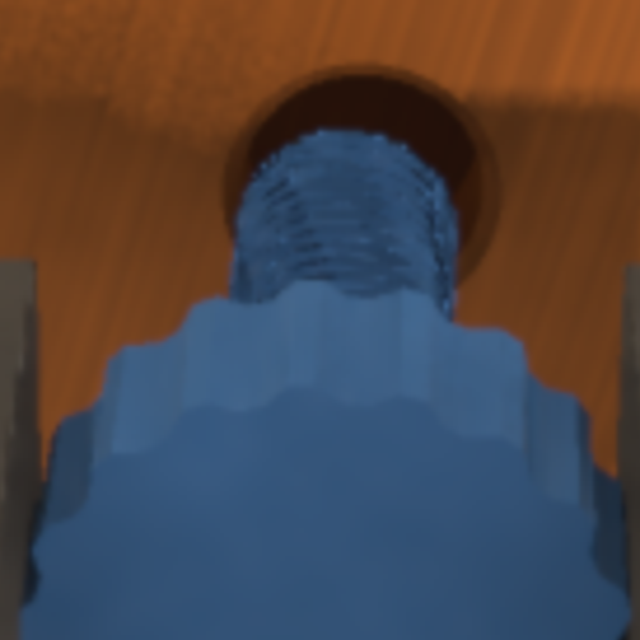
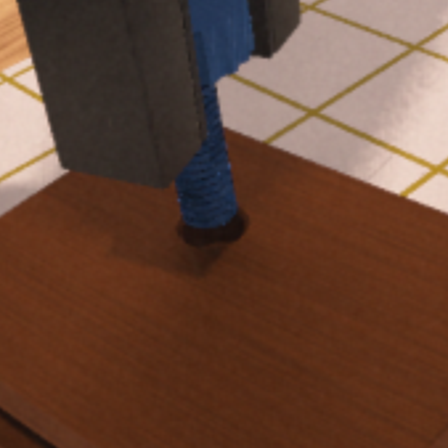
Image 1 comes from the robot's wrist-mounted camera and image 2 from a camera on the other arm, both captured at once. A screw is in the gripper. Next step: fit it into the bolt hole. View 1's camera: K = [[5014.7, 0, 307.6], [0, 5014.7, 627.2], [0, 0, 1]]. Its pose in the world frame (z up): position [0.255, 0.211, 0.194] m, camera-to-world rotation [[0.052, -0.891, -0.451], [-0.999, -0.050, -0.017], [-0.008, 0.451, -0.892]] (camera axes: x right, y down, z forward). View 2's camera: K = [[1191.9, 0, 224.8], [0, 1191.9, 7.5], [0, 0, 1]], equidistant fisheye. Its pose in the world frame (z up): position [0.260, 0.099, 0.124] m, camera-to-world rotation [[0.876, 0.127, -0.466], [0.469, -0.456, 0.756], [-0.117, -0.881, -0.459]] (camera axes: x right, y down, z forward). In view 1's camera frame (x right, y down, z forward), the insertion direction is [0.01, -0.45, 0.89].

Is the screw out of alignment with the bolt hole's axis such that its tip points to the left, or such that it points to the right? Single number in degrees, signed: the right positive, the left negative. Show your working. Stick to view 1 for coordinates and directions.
Tip at x=346, y=225
20 mm back along its center line: x=331, y=484
If it were straight, that would be at x=345, y=458
The difference has a component of 13.9 px to the left
At about 30.65 px/mm, that's 13.9 / 30.65 = 0.5 mm
Its rear end leans asin(0.5 / 20) = 1° that way, so its tip points to the right
Answer: 1
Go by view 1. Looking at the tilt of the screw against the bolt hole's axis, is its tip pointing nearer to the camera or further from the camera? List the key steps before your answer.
If it were straight, the screw would be seen about 22° from end-on
It's seen about 25° from end-on
Its rear end leans 25 - 22 = 3° further from the camera, so its tip points nearer to the camera
Answer: Nearer
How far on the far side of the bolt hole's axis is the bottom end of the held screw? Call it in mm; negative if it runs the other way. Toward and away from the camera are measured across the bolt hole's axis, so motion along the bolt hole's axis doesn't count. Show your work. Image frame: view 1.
View 1: tip at x=346, y=225, bolt hole at x=361, y=195
View 2: tip at x=209, y=213, bolt hole at x=213, y=224
Let g be the gap along the axis, d the offset away from view 1's camera, and s the offset to the right in view 1
s ≈ -0.6 mm
In view 1 it looks 1.1 mm out along the axis: 0.37 g + 0.93 d = 1.1
In view 2 it looks 1.7 mm out along the axis: 0.79 g + 0.31 d - 0.52 s = 1.7
Solving: g = 1.5 mm, d = 0.6 mm
Answer: 0.6
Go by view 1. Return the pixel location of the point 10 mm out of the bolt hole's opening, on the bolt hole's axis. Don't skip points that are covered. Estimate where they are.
x=362, y=303
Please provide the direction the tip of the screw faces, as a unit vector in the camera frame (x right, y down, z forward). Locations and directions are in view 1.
[0.03, -0.49, 0.87]
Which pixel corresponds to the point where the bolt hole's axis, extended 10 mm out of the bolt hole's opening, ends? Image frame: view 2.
x=204, y=165
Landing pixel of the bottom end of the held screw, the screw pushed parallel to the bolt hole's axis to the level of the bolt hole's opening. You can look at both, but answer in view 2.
x=211, y=221
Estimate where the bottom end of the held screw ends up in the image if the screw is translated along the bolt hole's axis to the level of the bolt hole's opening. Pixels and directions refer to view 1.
x=346, y=210
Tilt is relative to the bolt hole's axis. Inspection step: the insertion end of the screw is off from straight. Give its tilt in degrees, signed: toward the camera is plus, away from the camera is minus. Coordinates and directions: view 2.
2°
